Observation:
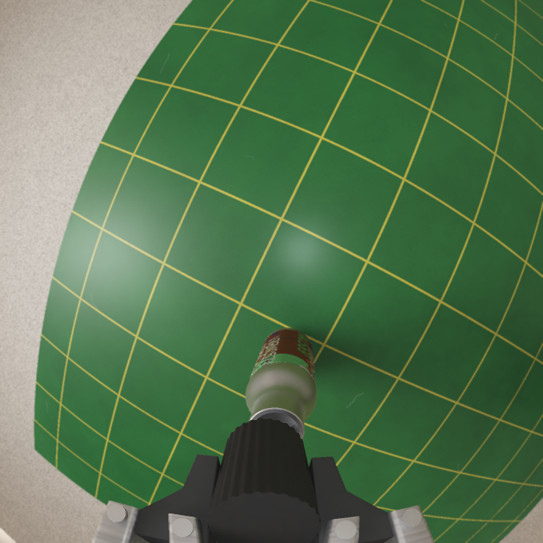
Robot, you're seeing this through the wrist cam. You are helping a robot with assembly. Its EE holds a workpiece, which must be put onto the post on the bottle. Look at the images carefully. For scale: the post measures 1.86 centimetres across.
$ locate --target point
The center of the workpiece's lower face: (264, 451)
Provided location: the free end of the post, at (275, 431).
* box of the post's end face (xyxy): [247, 408, 304, 452]
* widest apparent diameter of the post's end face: 57 px
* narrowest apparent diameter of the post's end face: 44 px
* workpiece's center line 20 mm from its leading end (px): (264, 494)
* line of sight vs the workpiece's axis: 34°
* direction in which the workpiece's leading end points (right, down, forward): [-0.01, 0.02, 1.00]
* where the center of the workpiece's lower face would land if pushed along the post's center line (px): (268, 431)

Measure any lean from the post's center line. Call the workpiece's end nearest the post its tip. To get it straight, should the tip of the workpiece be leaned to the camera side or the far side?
Lean it 6° to the camera side.

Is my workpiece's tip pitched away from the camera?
Yes.

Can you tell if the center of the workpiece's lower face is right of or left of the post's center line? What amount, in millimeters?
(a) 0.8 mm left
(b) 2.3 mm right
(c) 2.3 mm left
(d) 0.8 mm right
c

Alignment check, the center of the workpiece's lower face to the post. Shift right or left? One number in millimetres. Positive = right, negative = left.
2.3

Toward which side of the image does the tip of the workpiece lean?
Left

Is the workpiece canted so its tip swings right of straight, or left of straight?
Left
